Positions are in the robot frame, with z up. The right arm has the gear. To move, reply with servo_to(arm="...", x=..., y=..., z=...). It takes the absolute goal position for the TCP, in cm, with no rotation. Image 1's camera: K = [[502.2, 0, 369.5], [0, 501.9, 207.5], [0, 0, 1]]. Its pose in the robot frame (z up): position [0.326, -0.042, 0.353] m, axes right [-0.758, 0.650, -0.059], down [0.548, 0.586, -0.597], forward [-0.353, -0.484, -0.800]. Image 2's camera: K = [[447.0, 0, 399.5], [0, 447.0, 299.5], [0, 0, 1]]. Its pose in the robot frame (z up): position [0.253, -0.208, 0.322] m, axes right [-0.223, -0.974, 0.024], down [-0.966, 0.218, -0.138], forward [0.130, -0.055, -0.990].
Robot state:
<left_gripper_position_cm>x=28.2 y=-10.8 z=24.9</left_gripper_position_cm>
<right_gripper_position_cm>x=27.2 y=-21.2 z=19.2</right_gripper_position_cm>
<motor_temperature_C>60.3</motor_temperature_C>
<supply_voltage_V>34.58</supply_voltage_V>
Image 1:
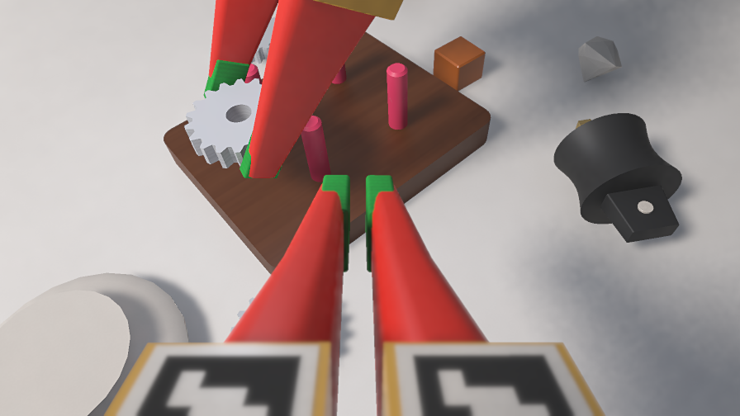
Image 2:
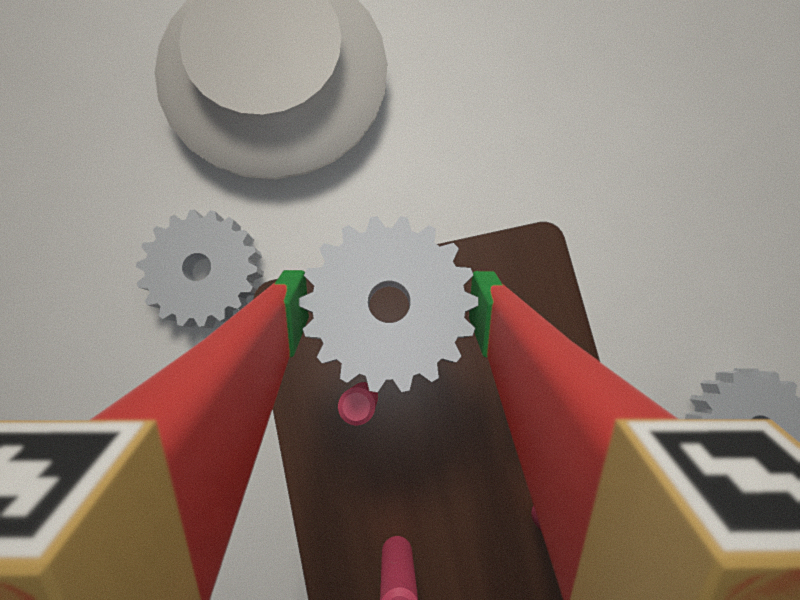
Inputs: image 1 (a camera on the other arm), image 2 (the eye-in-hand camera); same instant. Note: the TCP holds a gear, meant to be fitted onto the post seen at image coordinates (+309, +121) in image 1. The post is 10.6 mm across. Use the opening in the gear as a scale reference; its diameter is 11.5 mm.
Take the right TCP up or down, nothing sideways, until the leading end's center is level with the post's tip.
servo_to(arm="right", x=27.2, y=-21.2, z=19.0)

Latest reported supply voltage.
34.58 V
